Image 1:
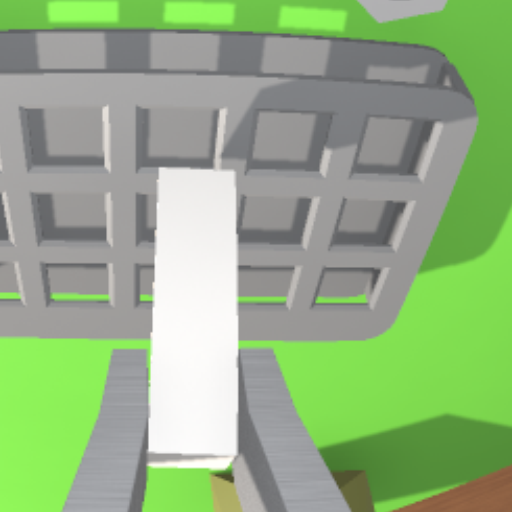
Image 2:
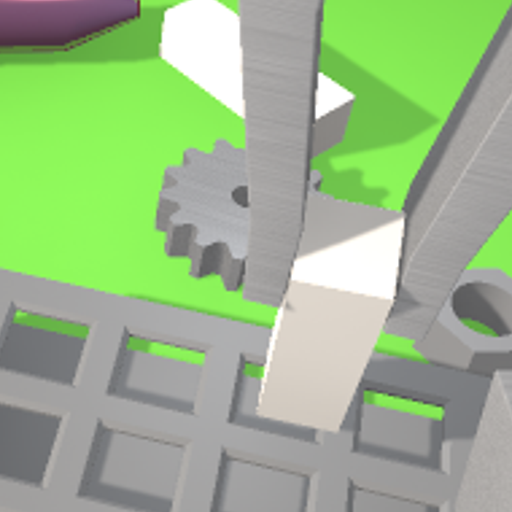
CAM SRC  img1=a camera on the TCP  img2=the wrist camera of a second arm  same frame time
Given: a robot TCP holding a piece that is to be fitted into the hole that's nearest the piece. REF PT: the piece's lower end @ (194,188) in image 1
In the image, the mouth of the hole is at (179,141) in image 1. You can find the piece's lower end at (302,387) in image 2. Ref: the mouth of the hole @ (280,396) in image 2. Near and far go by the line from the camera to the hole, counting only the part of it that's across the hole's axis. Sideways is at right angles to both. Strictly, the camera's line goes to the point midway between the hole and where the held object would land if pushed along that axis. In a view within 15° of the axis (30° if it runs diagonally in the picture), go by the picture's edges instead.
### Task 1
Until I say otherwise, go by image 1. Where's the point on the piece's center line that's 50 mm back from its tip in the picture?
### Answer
(190,411)

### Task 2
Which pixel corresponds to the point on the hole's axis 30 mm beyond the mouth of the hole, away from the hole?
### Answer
(184,236)

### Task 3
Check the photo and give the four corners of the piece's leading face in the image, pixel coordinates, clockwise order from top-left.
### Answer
(158,166), (235,170), (226,208), (157,205)

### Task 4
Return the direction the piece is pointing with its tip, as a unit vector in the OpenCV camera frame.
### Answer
[0.05, -0.91, 0.41]

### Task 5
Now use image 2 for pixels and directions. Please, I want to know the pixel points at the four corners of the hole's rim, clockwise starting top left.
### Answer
(246,357), (324,375), (316,438), (235,419)

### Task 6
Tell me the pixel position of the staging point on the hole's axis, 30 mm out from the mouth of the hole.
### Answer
(308,303)

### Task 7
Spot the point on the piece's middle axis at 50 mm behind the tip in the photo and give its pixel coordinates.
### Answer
(340,273)

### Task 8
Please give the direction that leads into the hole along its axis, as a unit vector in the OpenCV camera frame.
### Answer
[-0.07, 0.70, 0.72]

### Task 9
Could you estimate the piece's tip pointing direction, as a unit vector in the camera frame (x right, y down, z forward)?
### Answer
[0.03, 0.48, 0.88]

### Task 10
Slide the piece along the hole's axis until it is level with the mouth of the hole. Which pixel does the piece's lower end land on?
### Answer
(293,418)

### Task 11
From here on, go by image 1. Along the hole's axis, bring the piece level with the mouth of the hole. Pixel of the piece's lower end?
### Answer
(192,157)

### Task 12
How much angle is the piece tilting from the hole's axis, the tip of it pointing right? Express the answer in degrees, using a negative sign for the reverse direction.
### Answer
+3

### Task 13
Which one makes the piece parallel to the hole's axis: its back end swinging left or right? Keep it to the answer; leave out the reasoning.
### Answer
Right

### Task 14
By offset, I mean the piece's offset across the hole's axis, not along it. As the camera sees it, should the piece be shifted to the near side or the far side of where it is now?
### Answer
the near side

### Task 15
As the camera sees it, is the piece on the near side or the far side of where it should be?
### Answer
the far side

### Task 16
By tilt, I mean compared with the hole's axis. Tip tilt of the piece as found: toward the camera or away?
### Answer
As found, the tip is tilted 16° toward the camera.

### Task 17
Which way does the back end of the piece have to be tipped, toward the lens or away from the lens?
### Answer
Toward the lens

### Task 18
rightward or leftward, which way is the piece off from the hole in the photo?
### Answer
rightward

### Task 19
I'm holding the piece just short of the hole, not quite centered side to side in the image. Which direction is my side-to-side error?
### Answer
Rightward.

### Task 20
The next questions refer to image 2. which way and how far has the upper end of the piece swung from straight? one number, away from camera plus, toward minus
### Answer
-16°

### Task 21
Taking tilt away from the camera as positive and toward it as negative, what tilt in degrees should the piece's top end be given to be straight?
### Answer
+16°
